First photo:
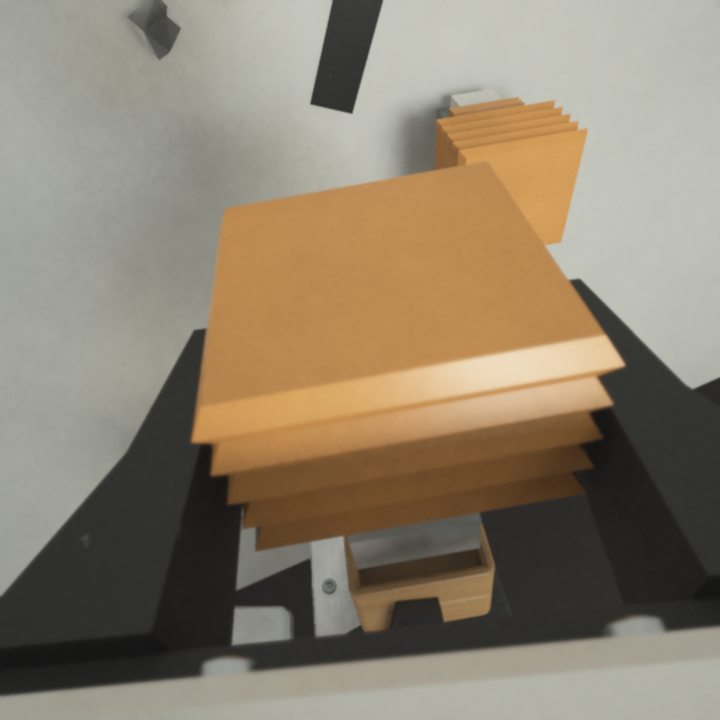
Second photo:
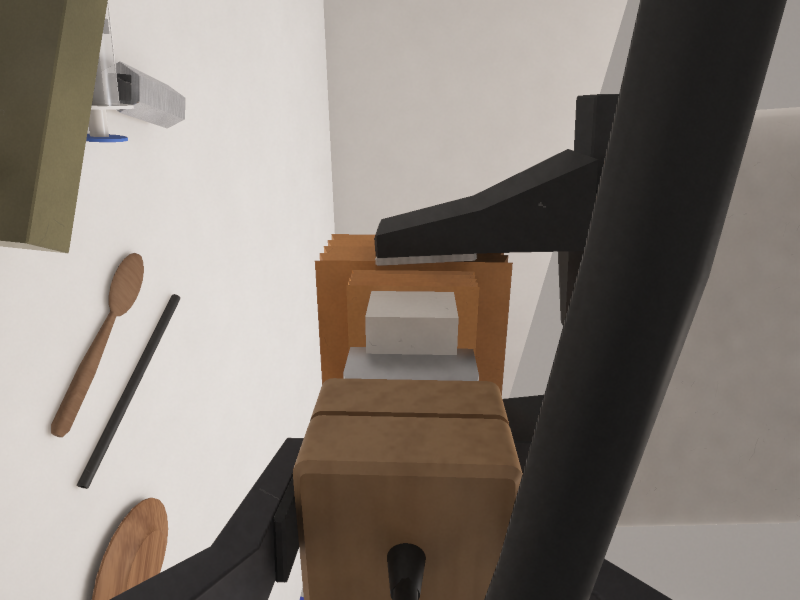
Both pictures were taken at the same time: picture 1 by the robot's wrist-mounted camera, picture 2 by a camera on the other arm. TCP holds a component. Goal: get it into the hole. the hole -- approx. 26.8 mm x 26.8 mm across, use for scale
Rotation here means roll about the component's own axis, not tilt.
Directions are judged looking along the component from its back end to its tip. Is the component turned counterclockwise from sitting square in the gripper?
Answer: yes
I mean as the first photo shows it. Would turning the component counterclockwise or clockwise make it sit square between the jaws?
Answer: clockwise
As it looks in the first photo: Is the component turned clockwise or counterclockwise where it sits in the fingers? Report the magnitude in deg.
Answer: counterclockwise, 4 degrees
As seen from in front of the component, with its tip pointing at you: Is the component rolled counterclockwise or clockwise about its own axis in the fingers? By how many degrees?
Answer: clockwise, 4 degrees
